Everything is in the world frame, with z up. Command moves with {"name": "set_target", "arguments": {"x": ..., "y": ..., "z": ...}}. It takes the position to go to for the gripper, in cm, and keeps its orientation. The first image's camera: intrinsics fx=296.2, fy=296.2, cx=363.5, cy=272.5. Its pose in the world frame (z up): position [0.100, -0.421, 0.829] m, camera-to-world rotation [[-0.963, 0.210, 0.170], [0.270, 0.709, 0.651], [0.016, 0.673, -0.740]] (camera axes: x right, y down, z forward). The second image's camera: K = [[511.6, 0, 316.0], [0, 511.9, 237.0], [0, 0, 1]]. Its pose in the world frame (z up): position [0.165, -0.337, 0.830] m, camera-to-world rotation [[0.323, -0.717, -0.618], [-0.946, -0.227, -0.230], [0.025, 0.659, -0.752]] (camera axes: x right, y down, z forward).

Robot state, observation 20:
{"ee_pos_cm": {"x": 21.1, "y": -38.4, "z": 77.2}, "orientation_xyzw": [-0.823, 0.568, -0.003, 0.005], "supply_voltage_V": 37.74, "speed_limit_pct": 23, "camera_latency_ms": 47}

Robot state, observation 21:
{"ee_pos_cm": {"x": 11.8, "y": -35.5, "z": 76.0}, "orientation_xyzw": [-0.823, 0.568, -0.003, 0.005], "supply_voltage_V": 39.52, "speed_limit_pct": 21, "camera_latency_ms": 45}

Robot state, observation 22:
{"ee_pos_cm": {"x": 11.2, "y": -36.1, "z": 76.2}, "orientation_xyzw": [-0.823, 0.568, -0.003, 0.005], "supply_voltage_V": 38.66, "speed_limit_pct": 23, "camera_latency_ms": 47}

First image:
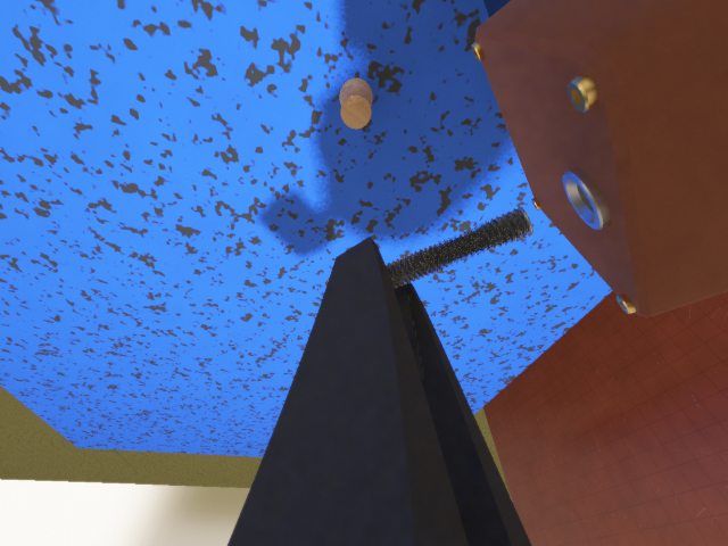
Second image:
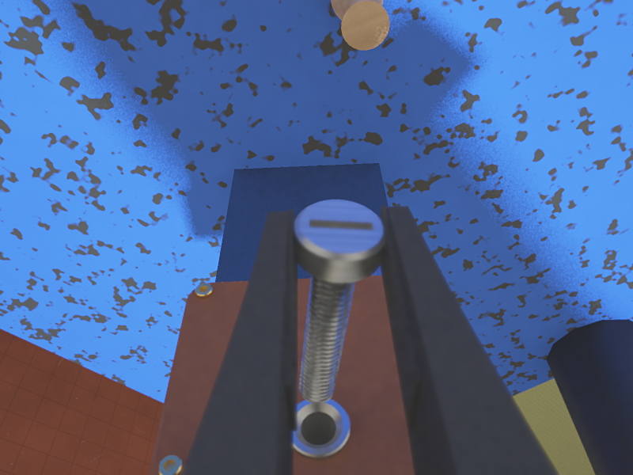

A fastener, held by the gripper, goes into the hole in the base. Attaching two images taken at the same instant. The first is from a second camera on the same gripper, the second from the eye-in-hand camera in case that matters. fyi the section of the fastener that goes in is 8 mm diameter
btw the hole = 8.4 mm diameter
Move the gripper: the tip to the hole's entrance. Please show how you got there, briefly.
Now at {"x": 11.2, "y": -36.1, "z": 76.2}
Move by {"x": -1.0, "y": -0.4, "z": 0.3}
x: 11.2 - 1.0 = 10.2
y: -36.1 - 0.4 = -36.5
z: 76.2 + 0.3 = 76.5
Final answer: {"name": "set_target", "arguments": {"x": 10.2, "y": -36.5, "z": 76.5}}

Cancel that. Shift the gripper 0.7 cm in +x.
{"name": "set_target", "arguments": {"x": 11.9, "y": -36.1, "z": 76.2}}

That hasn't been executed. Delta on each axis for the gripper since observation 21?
{"x": -0.6, "y": -0.6, "z": 0.2}
